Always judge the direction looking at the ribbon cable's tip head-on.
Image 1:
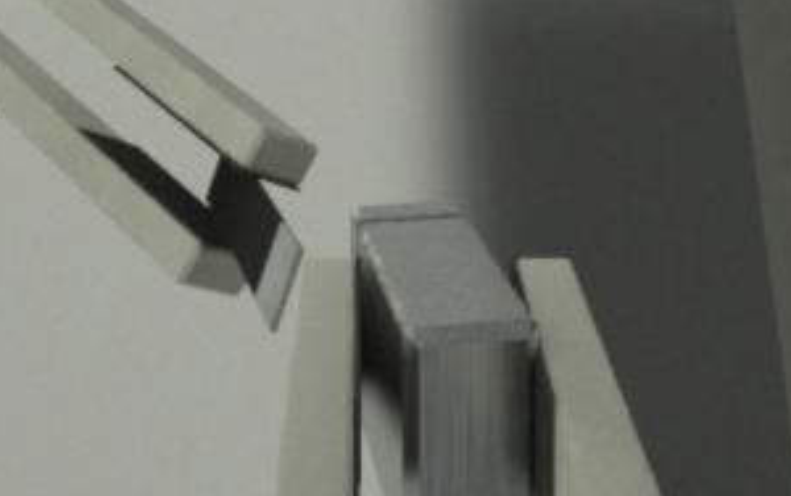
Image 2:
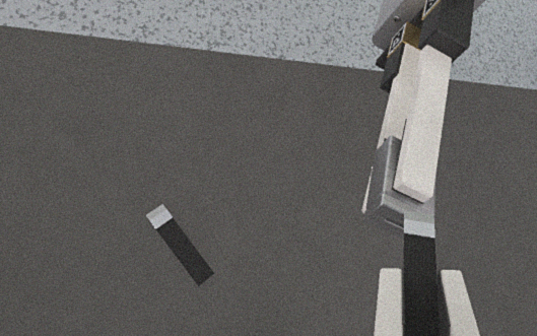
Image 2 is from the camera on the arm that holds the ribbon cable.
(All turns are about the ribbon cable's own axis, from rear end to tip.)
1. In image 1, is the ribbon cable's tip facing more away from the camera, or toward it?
Toward
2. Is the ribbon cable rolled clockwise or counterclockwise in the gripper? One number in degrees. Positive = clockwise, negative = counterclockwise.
-10.9
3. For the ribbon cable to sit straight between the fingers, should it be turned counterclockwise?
No
